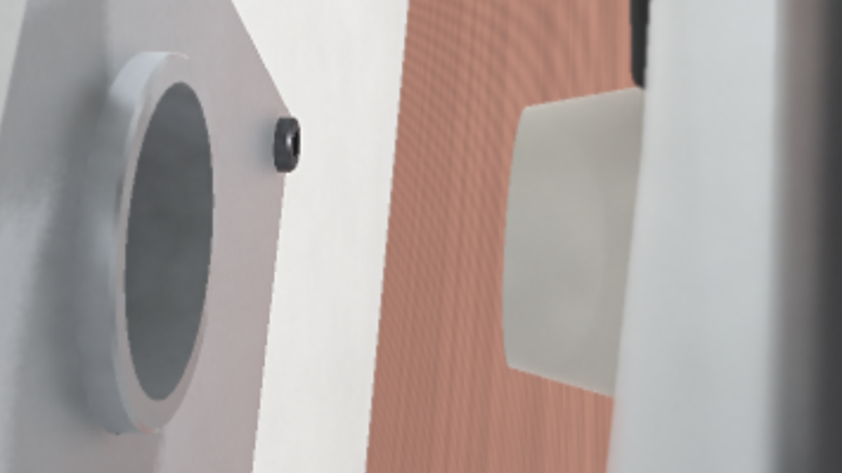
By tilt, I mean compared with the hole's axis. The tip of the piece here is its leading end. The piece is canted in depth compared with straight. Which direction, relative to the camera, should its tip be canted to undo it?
Toward the camera

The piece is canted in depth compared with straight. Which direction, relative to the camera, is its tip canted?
Away from the camera

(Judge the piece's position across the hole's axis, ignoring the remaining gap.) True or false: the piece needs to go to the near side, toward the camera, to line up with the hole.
False

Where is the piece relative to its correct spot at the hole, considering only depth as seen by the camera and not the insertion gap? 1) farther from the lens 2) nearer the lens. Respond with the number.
2

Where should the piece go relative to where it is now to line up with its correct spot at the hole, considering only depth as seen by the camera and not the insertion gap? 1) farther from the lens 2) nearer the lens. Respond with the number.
1

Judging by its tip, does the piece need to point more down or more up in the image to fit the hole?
down

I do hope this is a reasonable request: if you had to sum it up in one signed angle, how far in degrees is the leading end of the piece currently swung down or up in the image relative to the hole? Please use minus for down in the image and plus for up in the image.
+2.7°
